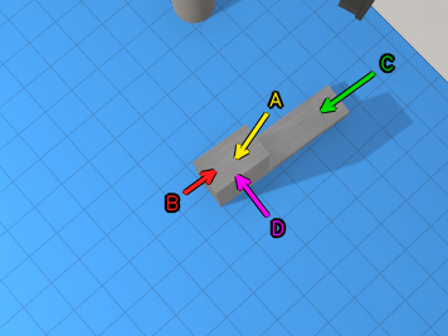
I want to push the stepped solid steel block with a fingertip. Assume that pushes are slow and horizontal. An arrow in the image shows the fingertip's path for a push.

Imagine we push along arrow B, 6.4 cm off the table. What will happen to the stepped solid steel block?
It slides along with almost no turn.
